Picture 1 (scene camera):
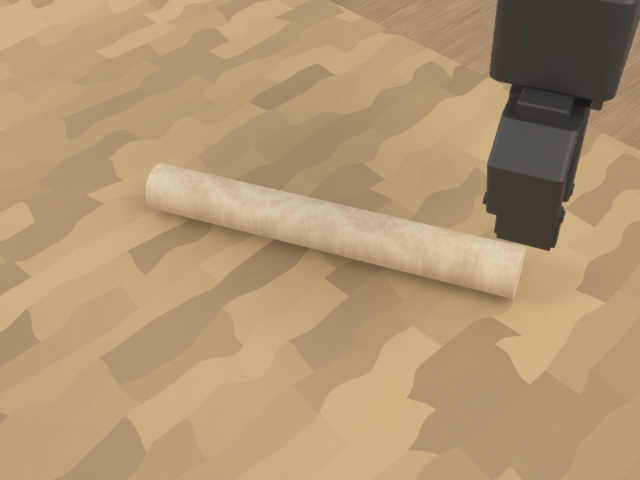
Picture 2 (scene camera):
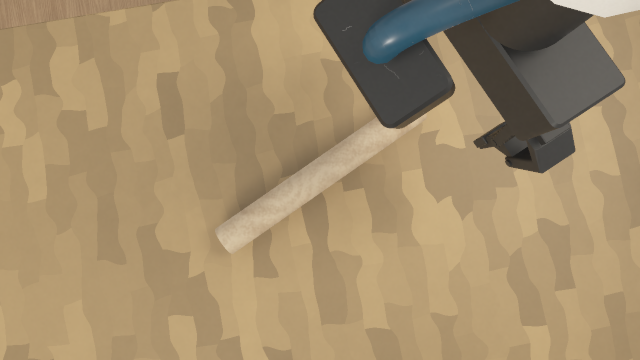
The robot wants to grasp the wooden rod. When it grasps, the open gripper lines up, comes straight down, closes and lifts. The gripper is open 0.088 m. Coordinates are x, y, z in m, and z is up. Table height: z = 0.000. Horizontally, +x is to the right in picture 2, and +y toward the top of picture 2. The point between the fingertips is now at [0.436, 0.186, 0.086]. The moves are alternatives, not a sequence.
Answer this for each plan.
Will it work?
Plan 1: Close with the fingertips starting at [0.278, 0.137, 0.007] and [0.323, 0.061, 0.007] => Yes.
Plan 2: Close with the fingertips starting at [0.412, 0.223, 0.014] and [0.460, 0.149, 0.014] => Yes.
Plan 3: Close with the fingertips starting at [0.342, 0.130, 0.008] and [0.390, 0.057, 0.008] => No.
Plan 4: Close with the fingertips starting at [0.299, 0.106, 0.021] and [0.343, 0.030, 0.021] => No.
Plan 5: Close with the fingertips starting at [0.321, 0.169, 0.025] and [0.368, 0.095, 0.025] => No.
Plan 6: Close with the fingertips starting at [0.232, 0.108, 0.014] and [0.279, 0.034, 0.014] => Yes.
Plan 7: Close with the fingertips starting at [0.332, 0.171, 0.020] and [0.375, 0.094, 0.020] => No.
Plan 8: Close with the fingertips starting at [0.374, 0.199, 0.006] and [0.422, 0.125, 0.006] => Yes.
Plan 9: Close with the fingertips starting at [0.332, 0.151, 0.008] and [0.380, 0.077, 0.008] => Yes.
